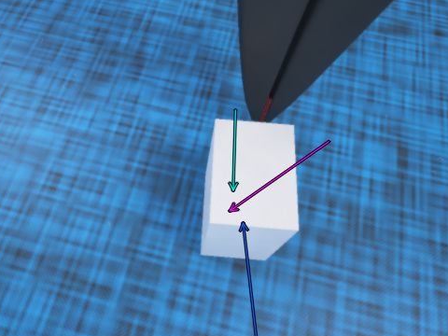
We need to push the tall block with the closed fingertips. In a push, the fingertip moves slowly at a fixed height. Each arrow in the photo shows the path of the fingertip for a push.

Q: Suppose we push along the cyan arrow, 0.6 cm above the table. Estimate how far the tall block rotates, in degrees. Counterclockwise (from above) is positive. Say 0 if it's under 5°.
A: 0
